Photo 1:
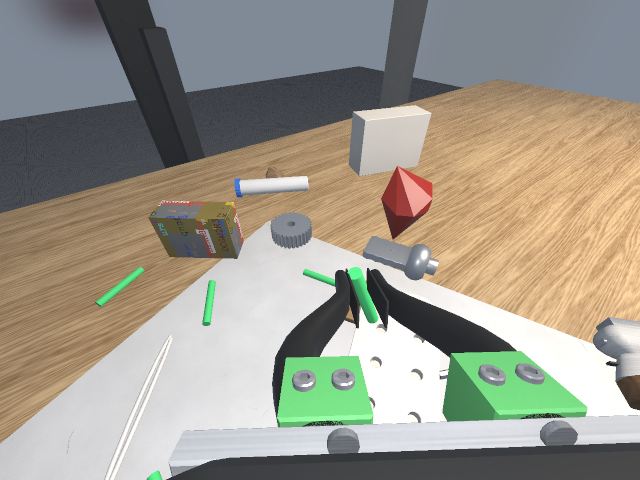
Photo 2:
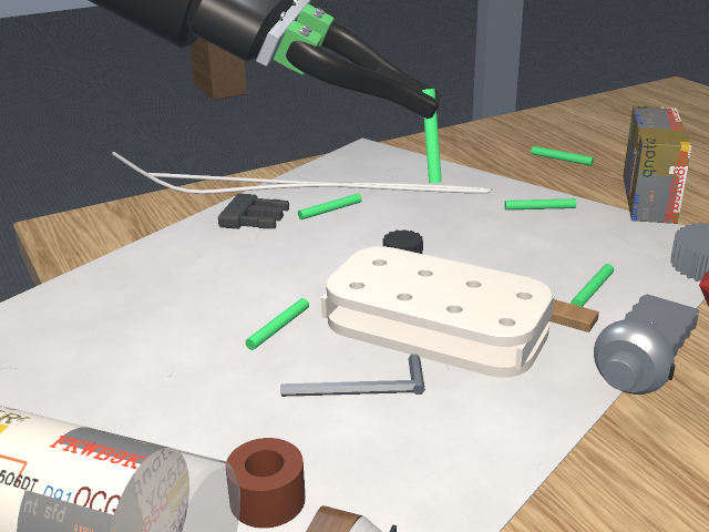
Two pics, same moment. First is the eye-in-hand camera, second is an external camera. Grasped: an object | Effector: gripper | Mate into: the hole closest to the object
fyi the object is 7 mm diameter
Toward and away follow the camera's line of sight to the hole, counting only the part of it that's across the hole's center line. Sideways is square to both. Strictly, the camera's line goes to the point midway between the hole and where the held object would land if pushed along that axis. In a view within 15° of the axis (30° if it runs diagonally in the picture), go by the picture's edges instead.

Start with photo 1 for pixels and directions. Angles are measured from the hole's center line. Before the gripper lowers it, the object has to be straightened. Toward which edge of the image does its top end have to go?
Right

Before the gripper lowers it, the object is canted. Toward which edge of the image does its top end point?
Left

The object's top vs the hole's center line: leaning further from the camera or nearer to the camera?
Nearer

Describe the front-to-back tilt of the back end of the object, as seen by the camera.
Leaning toward the camera

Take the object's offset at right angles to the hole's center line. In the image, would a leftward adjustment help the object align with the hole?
No
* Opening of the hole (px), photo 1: (375, 361)
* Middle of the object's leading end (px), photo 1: (372, 318)
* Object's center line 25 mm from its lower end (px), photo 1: (364, 298)
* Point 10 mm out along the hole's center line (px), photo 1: (377, 355)
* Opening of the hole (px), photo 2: (425, 272)
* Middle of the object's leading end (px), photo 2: (435, 182)
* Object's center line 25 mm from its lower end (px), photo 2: (431, 136)
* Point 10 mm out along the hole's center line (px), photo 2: (425, 257)
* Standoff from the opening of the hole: 51.8 mm
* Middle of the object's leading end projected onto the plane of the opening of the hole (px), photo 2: (432, 265)
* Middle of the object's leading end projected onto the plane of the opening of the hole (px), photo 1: (362, 357)

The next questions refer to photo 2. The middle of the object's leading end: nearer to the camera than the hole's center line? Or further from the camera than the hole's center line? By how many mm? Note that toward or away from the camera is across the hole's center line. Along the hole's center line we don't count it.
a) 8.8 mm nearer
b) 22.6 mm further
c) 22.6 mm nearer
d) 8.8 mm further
d
